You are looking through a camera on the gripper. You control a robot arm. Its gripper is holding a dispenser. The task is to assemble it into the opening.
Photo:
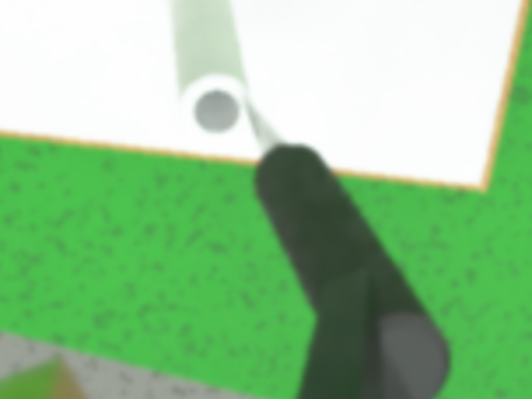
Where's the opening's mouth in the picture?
(216, 112)
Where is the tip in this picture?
(245, 98)
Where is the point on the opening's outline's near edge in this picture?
(212, 88)
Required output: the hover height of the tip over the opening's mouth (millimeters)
0.2
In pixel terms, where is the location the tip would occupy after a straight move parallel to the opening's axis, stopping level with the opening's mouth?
(245, 98)
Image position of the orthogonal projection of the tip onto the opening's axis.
(216, 112)
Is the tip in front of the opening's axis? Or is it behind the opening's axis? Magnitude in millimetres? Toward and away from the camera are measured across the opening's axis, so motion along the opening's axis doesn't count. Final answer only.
1.4 mm in front
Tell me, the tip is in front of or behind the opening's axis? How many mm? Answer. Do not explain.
1.4 mm in front
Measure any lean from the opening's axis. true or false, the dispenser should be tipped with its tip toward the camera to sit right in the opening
true
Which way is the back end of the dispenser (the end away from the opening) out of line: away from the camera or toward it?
Toward it
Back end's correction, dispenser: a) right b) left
b
